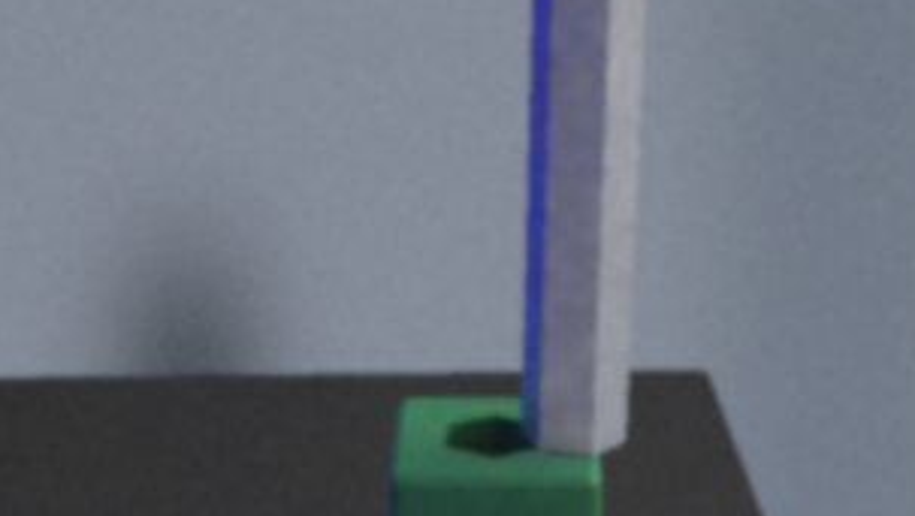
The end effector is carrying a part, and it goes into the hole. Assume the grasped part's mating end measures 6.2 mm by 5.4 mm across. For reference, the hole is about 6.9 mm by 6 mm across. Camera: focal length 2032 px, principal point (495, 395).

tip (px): (572, 441)
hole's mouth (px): (495, 435)
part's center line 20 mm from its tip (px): (584, 106)
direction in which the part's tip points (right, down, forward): [-0.02, 0.93, 0.36]
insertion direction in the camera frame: [0.00, 0.93, 0.36]
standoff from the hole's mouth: 0.2 mm
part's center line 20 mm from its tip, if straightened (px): (577, 107)
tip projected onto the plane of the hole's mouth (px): (572, 444)
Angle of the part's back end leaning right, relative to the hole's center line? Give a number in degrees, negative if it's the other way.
1.1
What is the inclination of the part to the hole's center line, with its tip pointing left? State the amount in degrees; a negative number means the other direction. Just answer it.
1.1
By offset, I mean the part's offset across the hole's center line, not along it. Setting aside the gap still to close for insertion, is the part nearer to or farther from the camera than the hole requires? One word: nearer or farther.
nearer
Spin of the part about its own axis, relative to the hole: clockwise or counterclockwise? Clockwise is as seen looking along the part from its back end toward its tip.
counterclockwise
